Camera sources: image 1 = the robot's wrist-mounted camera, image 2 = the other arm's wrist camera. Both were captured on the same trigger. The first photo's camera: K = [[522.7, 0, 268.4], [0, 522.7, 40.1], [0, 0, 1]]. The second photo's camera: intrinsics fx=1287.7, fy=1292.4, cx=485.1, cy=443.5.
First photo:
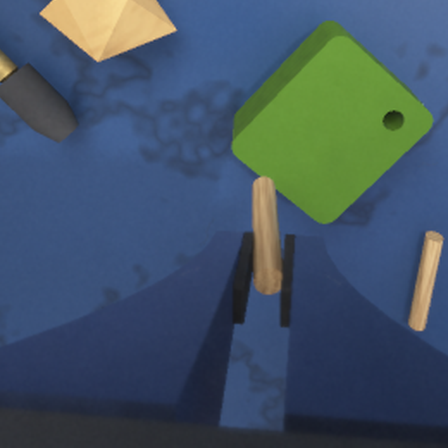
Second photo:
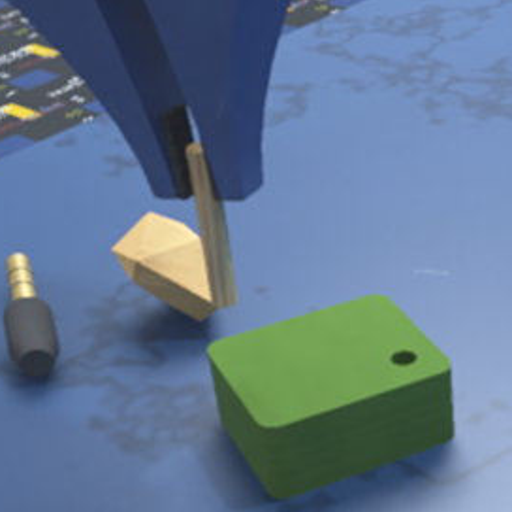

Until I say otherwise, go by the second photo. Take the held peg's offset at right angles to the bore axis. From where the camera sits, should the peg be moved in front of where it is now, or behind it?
in front

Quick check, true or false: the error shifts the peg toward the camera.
False

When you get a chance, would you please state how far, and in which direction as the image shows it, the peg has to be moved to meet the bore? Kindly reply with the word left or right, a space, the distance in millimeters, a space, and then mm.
right 36.1 mm

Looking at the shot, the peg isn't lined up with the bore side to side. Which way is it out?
Left
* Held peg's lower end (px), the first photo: (263, 187)
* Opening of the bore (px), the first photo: (393, 120)
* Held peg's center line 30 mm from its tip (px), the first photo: (268, 266)
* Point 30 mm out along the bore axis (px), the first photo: (431, 177)
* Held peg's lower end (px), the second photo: (224, 301)
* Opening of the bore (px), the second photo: (403, 358)
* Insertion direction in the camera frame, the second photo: [0.03, 0.80, 0.60]
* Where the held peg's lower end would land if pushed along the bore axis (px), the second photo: (234, 359)
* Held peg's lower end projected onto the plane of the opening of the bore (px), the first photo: (262, 159)
